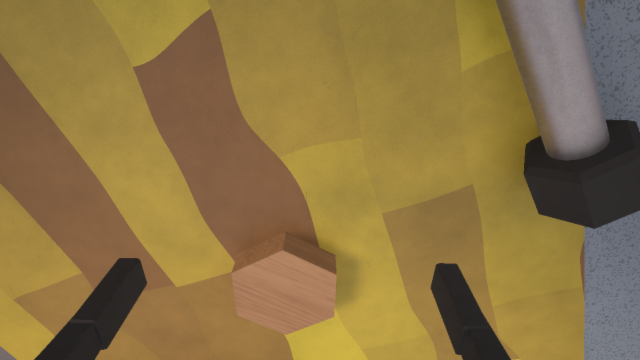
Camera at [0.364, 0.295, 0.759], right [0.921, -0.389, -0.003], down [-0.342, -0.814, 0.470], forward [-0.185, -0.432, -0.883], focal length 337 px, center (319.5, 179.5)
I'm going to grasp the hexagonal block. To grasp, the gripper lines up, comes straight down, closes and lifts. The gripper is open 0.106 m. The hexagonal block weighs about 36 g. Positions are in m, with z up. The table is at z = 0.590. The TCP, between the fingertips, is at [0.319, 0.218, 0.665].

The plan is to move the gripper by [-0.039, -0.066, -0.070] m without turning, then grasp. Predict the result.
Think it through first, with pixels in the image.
Open fingertips: [207, 282] and [368, 285]
Their height above the table: 0.005 m
Way in: clear.
The fingers overlap it by 0.013 m from their tips.
Width at the pads: 0.062 m
Once gripped, the pads press on it head-on.
Weight: about 36 g
Center of mass: [286, 285], 0.003 m horizontally from the middle of where it's gripped
The pads can hold that.
Answer: It's held firmly, and lifts cleanly.

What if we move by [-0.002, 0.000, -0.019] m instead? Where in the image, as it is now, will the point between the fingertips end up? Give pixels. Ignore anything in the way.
[288, 242]

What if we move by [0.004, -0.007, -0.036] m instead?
[309, 226]

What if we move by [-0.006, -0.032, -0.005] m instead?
[309, 321]

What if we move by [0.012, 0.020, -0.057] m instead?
[302, 154]

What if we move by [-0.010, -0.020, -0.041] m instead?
[295, 248]

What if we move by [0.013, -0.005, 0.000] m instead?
[326, 272]
